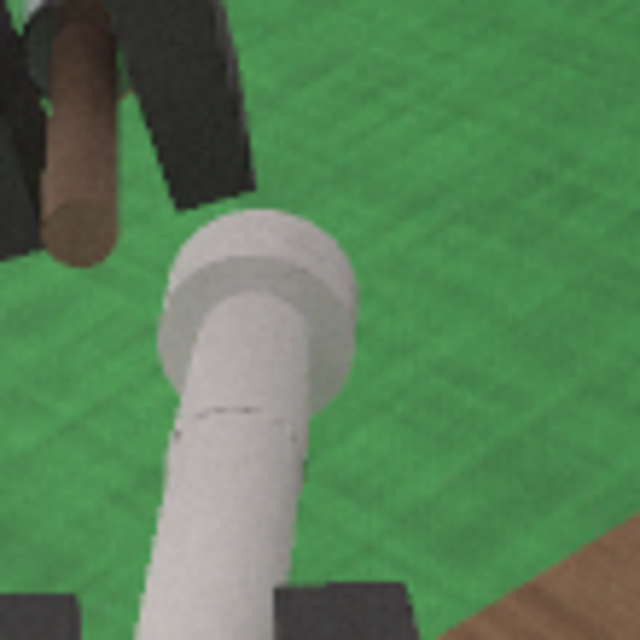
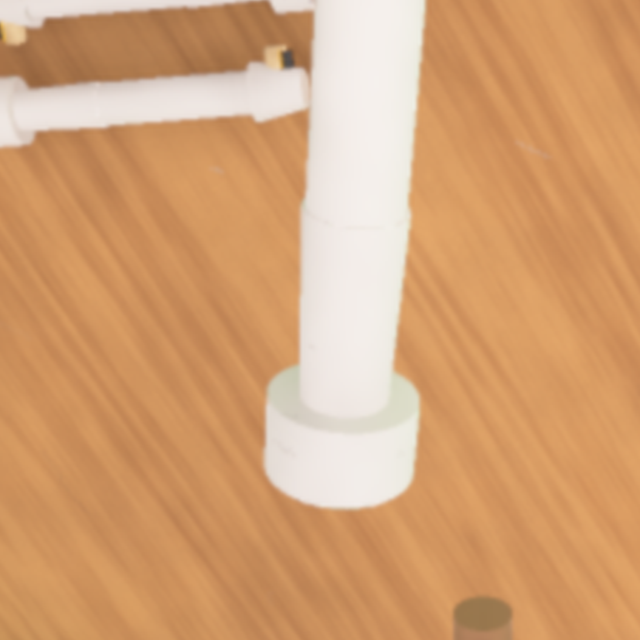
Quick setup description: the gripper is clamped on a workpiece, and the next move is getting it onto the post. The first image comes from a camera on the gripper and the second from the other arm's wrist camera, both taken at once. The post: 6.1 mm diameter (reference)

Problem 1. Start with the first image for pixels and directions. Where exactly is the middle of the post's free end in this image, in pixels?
(80, 233)
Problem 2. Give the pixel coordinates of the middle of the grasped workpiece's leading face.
(263, 294)
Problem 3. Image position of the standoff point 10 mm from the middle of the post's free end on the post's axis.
(79, 289)
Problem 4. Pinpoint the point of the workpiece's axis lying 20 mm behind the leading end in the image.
(242, 422)
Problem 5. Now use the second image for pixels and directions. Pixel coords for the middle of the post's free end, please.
(482, 613)
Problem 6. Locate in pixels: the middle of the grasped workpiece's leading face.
(339, 469)
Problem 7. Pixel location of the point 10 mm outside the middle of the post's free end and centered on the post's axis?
(482, 528)
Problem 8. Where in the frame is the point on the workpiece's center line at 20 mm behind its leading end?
(351, 277)
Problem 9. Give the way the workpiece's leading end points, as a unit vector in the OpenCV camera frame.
[-0.11, 0.83, 0.54]
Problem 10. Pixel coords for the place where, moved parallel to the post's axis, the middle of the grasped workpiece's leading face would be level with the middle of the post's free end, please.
(346, 602)
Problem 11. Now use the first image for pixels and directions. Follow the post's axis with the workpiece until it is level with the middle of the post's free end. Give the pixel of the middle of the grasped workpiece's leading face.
(254, 208)
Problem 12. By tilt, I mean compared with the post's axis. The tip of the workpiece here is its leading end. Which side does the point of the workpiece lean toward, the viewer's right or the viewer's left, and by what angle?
The viewer's right, 6.6°
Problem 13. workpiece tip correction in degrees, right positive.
-6.6
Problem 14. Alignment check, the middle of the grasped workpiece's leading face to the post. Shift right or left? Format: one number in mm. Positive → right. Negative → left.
-14
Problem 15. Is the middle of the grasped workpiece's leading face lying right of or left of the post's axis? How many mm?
14 mm right
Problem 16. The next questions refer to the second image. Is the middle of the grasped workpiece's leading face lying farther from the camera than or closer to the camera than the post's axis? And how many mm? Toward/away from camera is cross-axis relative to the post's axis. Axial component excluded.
3 mm farther
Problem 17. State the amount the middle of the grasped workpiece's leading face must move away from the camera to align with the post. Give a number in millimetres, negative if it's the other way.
-3
